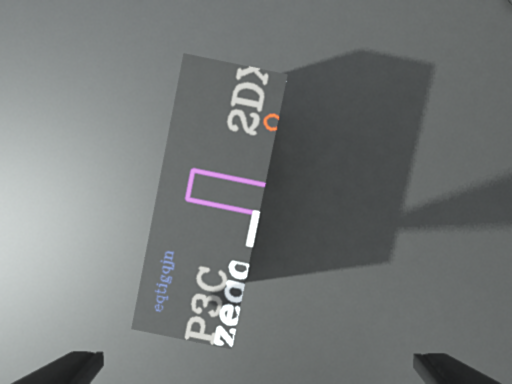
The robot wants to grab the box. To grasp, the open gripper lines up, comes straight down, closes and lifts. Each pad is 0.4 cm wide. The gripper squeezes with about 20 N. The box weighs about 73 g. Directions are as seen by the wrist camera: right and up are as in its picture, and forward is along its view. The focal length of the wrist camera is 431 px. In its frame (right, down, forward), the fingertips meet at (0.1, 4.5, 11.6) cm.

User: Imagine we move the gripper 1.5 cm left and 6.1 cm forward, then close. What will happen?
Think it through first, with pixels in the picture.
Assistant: Open fingertips: (119, 302) and (321, 303)
Their height above the table: 5.8 cm
Way in: clear.
The fingers overlap it by 2.7 cm from their tips.
Width at the pads: 3.5 cm
Once gripped, the pads press on it about 5° from head-on.
Weight: about 73 g
Center of mass: (219, 195), 4.5 cm horizontally from the middle of where it's gripped
The pads can hold that.
Answer: It's held firmly, and lifts cleanly.
